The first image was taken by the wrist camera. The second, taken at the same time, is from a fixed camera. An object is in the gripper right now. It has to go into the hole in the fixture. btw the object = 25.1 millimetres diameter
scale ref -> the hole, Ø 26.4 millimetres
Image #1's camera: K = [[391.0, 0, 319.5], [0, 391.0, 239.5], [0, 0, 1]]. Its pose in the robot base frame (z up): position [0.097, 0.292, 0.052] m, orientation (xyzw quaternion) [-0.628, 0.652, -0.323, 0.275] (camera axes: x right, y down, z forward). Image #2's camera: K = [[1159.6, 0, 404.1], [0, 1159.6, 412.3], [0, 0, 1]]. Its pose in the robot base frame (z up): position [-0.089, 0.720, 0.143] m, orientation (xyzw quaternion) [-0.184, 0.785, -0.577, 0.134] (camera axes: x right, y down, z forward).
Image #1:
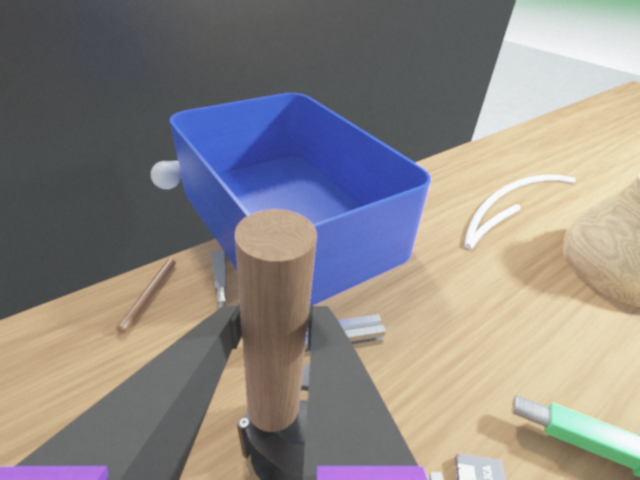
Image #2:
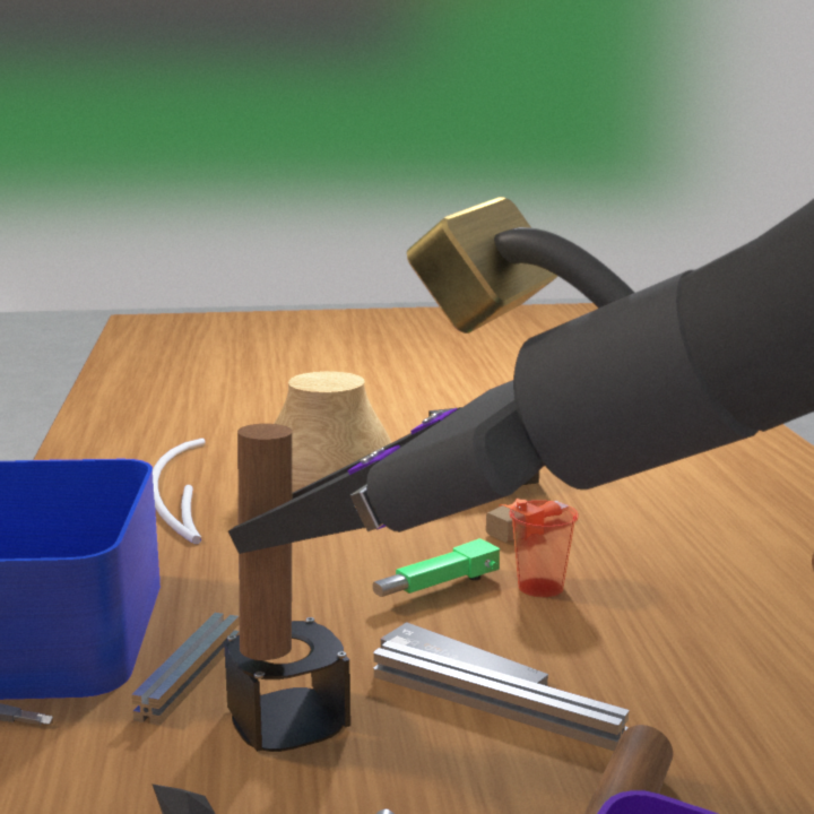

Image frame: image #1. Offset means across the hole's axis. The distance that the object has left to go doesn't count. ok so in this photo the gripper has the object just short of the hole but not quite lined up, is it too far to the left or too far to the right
too far to the left

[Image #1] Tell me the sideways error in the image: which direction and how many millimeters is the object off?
Left, 14 mm

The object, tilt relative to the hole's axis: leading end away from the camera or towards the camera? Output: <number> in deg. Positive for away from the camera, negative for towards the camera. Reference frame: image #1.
1

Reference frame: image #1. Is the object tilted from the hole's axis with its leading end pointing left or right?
left

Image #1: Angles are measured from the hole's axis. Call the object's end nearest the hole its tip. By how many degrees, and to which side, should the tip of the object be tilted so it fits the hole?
2° to the right

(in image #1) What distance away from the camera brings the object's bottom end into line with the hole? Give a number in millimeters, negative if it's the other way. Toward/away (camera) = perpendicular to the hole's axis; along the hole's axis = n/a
-1
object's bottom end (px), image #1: (273,405)
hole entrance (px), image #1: (301,413)
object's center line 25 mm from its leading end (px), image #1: (273,378)
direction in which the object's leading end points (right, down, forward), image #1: [-0.09, 0.76, 0.64]
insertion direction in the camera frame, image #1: [-0.05, 0.77, 0.64]
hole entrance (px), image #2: (283,648)
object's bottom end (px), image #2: (265,647)
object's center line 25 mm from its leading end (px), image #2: (265,600)
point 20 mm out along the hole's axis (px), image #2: (282,611)
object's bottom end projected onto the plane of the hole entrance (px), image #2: (266,660)
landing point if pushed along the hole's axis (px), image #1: (273,412)

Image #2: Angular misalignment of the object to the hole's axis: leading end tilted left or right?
left

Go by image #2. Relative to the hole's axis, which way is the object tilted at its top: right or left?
right
